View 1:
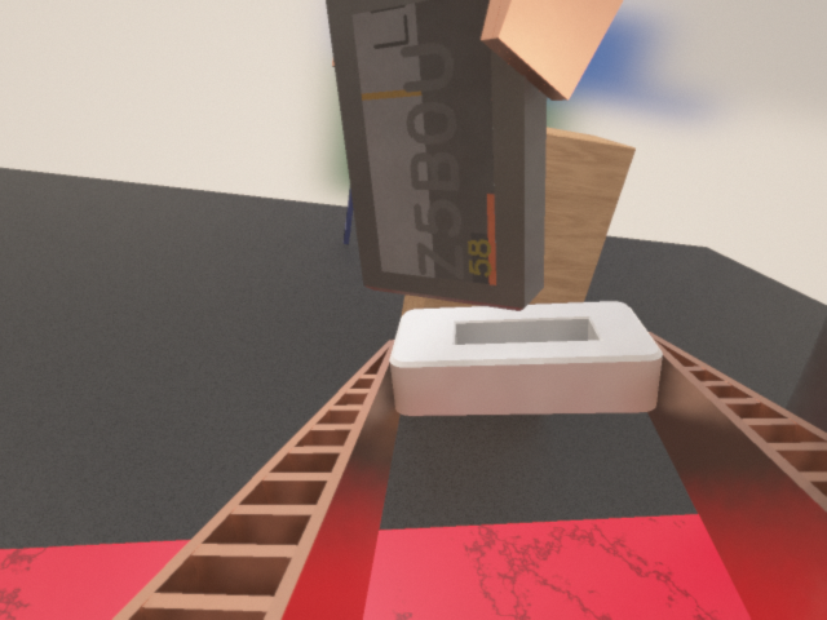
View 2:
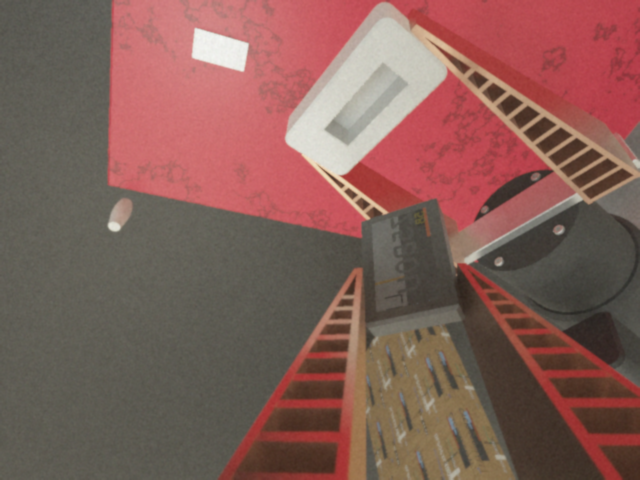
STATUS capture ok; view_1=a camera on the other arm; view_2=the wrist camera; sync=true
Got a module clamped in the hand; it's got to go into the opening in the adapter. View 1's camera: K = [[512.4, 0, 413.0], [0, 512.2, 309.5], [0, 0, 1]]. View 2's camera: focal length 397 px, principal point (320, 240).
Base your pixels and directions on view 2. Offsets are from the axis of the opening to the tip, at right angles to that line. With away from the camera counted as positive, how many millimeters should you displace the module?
-38.9 mm
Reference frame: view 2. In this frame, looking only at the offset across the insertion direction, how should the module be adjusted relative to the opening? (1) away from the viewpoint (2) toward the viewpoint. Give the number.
2
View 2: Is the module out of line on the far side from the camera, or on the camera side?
On the far side from the camera, 38.9 mm.
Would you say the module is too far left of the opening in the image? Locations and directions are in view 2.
No
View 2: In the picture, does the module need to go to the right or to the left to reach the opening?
It needs to go to the left.
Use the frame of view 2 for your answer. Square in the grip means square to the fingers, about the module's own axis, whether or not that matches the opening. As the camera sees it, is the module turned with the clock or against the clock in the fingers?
against
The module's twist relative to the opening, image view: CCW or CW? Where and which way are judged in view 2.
CW
